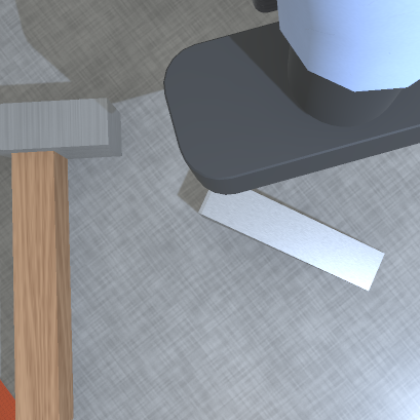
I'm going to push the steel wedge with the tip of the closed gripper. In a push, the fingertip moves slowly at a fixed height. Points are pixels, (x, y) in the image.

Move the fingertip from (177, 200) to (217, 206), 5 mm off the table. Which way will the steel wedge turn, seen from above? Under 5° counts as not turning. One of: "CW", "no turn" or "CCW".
no turn
